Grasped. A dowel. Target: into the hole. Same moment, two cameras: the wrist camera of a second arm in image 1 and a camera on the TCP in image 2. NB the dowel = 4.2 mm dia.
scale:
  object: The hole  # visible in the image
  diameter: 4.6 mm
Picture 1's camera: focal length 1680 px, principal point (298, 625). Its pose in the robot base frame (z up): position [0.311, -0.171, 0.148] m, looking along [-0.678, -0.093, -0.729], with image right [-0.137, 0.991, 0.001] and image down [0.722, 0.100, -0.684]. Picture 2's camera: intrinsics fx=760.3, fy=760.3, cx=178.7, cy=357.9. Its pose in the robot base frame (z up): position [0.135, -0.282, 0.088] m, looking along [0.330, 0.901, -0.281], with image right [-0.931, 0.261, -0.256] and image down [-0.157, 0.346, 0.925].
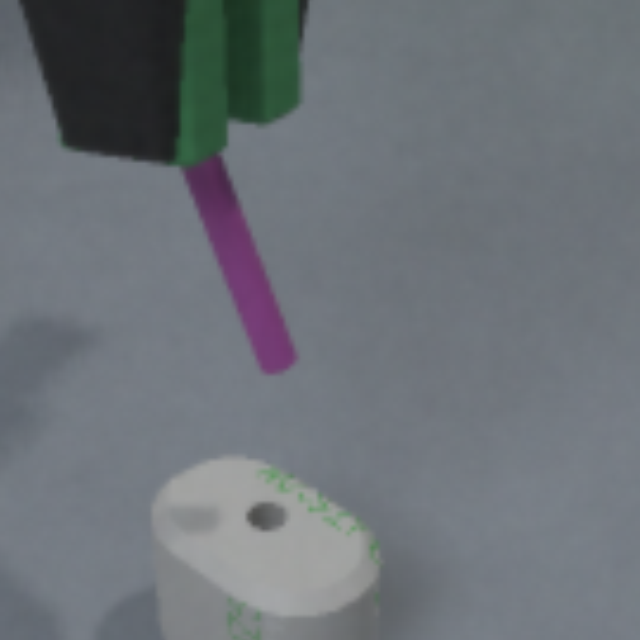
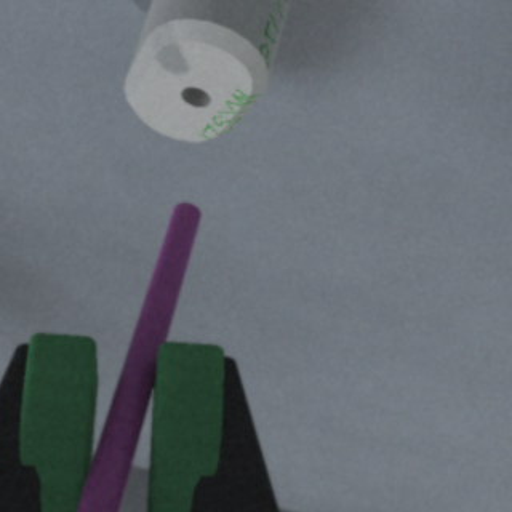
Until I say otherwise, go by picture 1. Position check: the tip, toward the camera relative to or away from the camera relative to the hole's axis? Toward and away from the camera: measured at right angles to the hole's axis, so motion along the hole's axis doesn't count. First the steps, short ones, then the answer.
Picture 1: tip at (279, 365), hole at (267, 516)
Picture 2: tip at (187, 212), hole at (195, 97)
Let g be the gap along the axis, d the offset away from picture 1's camera, and s the offset to the right in picture 1
s ≈ 1.6 mm
In picture 1 it looks 15.8 mm out along the axis: 0.73 g + 0.68 d = 15.8
In picture 2 it looks 15.0 mm out along the axis: 0.82 g - 0.32 d + 0.48 s = 15.0
Solving: g = 18.6 mm, d = 3.2 mm
Answer: Away
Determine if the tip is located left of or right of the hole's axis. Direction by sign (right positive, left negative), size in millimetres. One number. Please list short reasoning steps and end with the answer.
Tip at (279, 365), hole at (267, 516)
Gap along the axis ≈ 18.6 mm
Pushed straight in, it lands at (281, 496)
Its miss has a component of 14.2 px right
Scale that way ≈ 8.91 px/mm
Offset = 14.2 / 8.91 = 1.6 mm
Answer: 1.6
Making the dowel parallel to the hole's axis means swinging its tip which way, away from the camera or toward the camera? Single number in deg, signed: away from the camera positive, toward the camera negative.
12
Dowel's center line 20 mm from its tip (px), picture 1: (212, 191)
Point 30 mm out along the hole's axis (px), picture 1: (263, 293)
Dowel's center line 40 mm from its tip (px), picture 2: (116, 448)
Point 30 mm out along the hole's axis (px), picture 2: (141, 278)
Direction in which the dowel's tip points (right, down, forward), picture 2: [0.20, -0.76, 0.62]
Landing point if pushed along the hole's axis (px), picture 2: (219, 103)
